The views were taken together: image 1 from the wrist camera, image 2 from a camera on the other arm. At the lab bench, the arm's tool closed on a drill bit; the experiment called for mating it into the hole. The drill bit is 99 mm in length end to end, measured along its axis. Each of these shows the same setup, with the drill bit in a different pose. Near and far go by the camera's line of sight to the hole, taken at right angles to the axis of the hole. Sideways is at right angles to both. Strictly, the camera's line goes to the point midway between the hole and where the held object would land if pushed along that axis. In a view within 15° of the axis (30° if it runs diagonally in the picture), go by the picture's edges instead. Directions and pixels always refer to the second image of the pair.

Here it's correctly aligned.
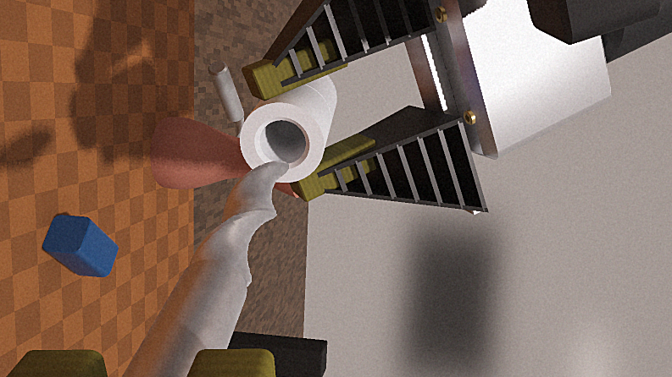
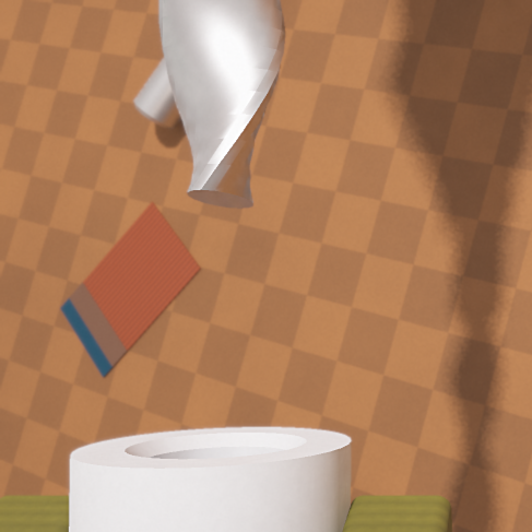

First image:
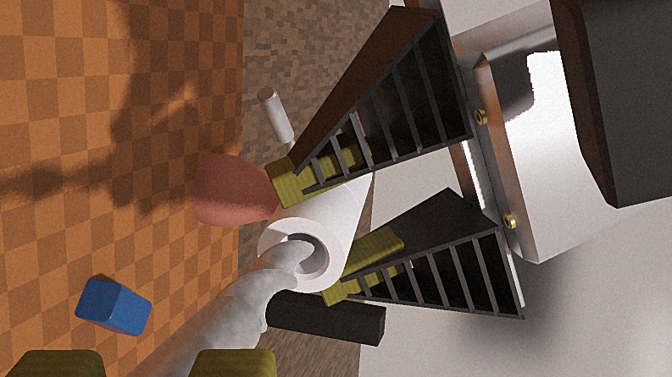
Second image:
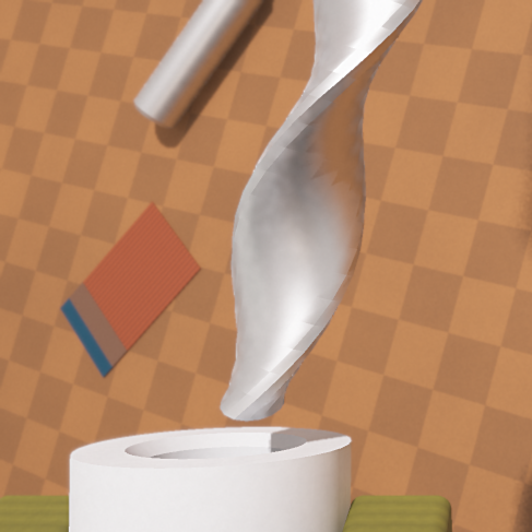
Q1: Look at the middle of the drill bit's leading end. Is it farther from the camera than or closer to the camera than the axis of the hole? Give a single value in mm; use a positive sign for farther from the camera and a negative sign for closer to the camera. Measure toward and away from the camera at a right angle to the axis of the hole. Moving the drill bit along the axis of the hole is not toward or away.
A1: -1.7
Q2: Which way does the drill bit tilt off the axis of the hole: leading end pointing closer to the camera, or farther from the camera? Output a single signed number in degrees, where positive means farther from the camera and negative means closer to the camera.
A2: 15
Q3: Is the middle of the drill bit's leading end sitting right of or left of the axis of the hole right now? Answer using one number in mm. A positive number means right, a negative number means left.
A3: 3.0

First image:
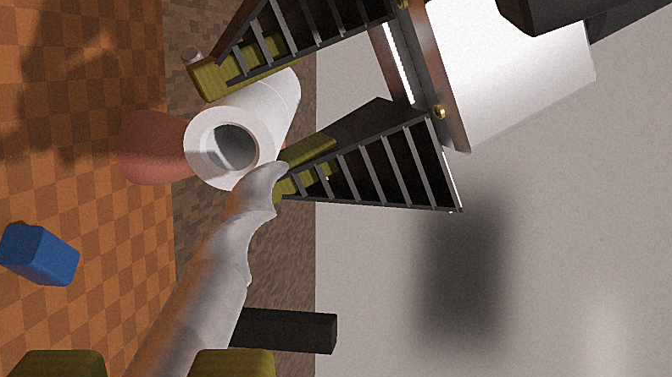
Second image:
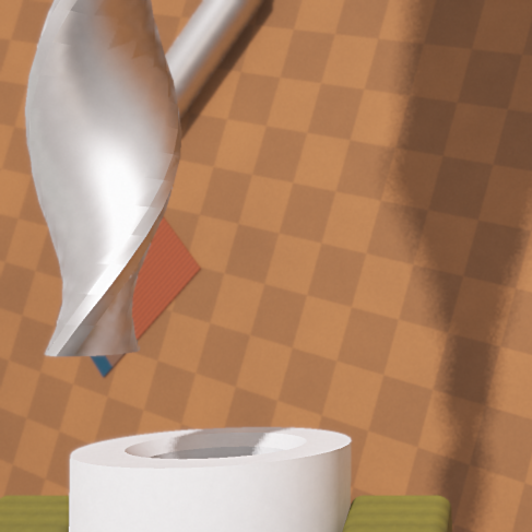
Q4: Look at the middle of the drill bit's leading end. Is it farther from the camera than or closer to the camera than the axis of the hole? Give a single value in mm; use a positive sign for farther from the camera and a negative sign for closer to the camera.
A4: -6.4
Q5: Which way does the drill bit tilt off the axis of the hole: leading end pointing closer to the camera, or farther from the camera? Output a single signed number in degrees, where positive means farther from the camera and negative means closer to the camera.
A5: 2
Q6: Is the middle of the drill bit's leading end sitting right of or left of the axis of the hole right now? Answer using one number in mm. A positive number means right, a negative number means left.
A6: -9.9
